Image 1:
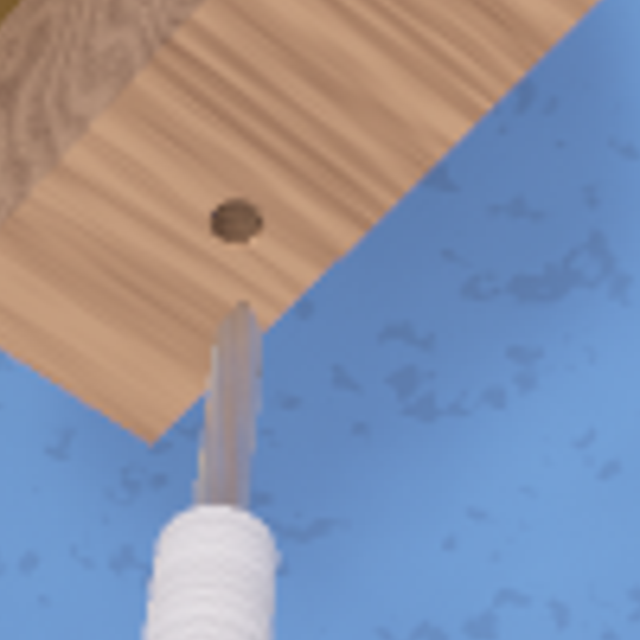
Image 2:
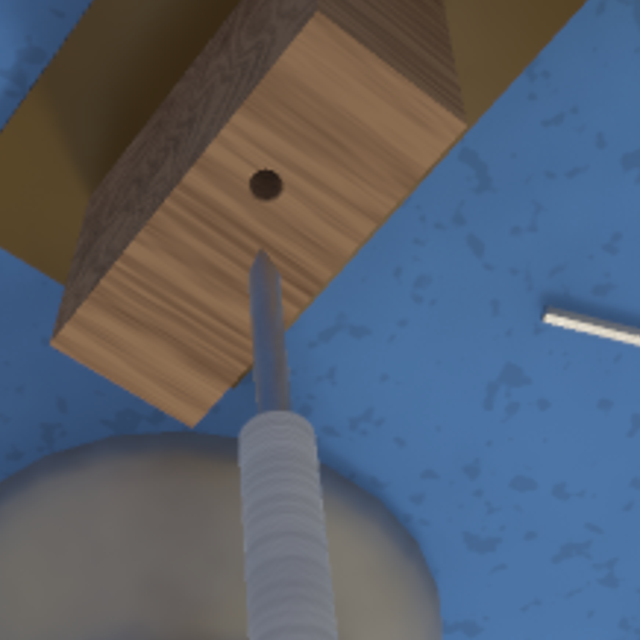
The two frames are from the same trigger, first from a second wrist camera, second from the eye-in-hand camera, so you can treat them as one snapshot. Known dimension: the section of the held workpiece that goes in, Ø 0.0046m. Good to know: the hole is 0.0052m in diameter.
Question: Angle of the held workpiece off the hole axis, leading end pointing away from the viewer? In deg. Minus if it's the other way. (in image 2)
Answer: -4
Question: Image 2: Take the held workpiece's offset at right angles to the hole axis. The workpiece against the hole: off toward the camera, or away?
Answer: away
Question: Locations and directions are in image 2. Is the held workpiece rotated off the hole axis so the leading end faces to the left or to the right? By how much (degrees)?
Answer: Left, 5 deg
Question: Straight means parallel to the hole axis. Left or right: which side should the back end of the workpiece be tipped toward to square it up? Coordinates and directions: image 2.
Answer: Left
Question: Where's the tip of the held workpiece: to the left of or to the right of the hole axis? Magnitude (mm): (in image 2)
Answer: Left, 0.1 mm
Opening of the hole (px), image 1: [236, 224]
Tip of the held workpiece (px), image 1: [242, 302]
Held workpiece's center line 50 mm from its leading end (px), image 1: [210, 618]
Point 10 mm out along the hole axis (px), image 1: [238, 278]
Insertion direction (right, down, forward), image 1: [-0.05, -0.61, 0.79]
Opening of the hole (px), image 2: [265, 185]
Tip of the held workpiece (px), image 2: [261, 249]
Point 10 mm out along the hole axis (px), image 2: [263, 216]
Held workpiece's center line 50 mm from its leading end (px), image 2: [280, 485]
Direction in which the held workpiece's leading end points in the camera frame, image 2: [-0.12, -0.67, 0.73]
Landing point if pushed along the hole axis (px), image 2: [264, 195]
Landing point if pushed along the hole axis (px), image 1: [238, 209]
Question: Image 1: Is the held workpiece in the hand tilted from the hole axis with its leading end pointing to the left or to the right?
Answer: Right
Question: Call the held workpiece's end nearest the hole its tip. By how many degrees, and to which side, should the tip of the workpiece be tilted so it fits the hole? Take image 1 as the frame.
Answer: 4° to the left
